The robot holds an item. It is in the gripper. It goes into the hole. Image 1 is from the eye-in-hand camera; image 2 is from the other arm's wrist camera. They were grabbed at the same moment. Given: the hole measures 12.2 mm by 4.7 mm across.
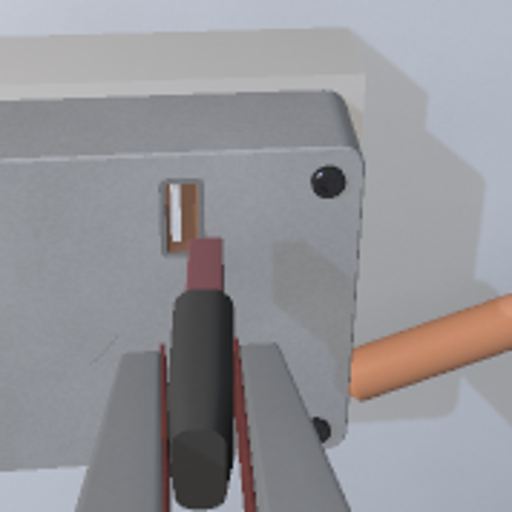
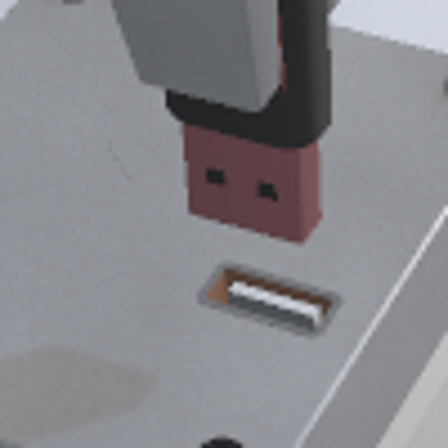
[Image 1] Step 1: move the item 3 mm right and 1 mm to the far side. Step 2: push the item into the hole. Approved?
No. That move goes the wrong way. Tilt the item's rear end 4° right, pivoting on its tip. Shift the item 3 mm left and 1 mm to the far side. Then push it straight in.

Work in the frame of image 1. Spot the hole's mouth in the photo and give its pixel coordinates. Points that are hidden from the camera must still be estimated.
(182, 218)

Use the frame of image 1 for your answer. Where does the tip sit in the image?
(207, 272)

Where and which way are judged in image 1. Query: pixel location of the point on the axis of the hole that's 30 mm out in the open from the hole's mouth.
(189, 364)

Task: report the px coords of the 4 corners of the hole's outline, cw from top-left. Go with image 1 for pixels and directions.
(165, 184), (198, 183), (198, 251), (167, 252)

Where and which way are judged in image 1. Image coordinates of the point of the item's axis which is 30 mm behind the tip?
(200, 447)

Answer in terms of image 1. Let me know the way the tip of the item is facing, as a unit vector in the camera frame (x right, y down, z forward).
[-0.03, -0.46, 0.89]

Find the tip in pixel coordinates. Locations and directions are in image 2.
(255, 217)

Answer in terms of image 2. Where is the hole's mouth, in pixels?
(269, 299)

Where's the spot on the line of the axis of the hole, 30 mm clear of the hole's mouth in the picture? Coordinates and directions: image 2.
(244, 66)

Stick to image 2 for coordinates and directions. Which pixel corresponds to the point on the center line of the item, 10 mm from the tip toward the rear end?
(250, 133)

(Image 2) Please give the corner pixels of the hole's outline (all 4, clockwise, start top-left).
(226, 267), (334, 300), (314, 331), (204, 298)

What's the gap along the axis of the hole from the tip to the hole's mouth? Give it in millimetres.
14 mm

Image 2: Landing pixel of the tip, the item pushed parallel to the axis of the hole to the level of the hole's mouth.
(266, 322)

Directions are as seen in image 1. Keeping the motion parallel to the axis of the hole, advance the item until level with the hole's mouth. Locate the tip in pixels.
(202, 211)
